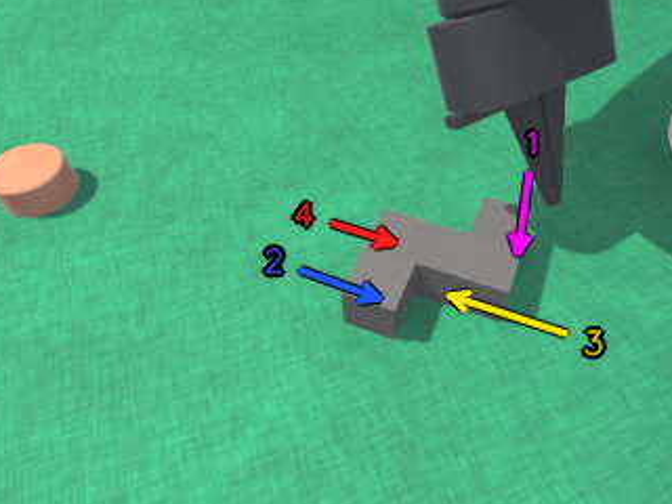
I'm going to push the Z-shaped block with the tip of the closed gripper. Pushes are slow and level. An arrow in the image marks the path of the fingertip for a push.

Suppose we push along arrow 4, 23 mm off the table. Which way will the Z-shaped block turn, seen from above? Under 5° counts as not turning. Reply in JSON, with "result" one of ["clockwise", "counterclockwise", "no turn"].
{"result": "no turn"}
